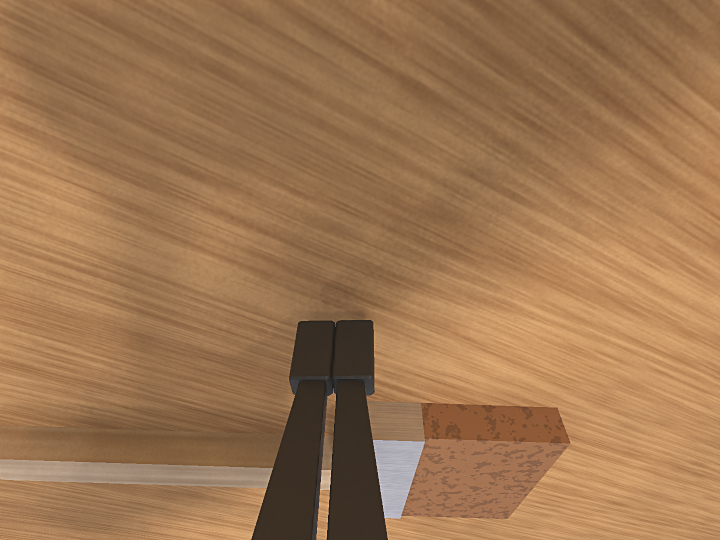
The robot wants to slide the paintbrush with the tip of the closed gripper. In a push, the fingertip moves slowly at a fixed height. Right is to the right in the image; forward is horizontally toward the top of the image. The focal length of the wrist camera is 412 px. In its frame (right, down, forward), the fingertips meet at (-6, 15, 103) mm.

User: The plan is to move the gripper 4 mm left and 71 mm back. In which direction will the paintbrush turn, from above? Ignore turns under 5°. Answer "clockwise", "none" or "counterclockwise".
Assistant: none

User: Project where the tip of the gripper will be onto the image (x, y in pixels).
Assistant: (333, 454)
